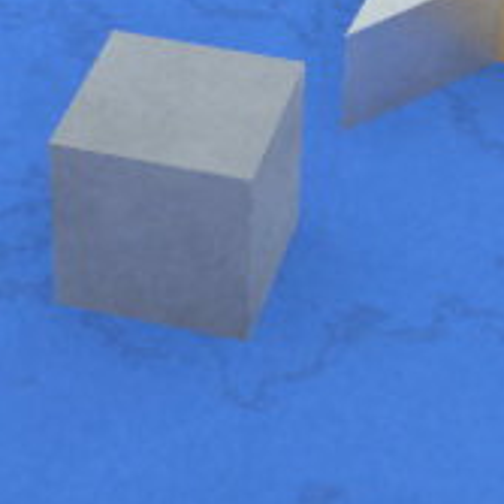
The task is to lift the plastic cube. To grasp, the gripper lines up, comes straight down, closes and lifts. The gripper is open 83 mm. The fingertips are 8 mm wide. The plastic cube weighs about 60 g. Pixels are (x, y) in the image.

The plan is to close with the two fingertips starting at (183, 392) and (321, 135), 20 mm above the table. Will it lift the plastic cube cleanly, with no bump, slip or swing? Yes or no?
No
